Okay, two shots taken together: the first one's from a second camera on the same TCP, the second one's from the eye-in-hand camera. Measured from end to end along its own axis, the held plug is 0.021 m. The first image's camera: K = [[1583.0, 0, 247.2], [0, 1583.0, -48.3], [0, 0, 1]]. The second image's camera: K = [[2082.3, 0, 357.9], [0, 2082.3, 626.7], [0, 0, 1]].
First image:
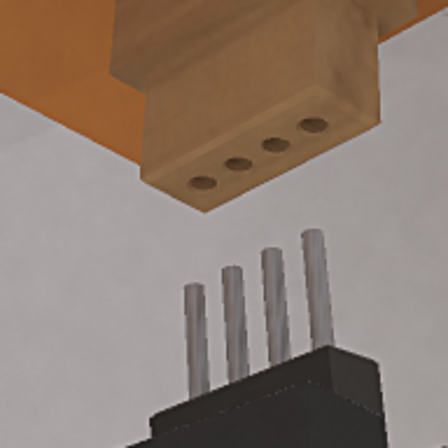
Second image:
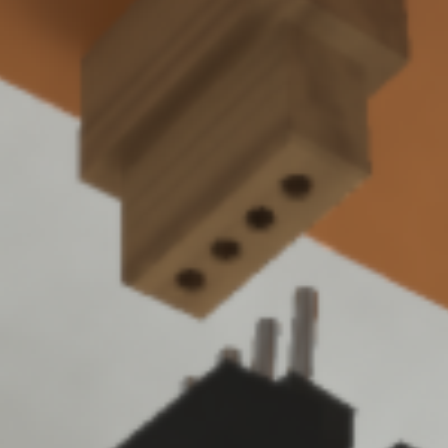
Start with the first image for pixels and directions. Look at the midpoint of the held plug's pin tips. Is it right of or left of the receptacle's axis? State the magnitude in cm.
0.02 cm left
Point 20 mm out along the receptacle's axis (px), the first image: (250, 444)
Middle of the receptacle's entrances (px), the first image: (256, 157)
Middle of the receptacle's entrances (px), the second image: (242, 236)
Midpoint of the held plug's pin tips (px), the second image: (248, 340)

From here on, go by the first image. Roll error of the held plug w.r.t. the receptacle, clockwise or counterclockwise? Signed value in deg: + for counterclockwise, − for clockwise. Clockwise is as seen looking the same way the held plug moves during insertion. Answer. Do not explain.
-1

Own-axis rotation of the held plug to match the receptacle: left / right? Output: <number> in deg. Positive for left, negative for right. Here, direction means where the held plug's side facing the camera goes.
1
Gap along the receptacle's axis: 0.79 cm
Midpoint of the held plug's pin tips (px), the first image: (251, 260)

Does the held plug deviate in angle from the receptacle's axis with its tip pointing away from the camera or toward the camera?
Toward

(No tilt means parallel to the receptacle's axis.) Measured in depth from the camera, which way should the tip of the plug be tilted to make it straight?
Away from the camera

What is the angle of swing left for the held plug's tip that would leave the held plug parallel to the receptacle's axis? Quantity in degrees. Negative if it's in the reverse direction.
-5

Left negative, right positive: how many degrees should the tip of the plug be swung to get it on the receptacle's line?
5°
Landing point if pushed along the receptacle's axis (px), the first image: (253, 156)
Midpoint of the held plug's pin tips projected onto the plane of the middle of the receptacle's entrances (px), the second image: (246, 236)
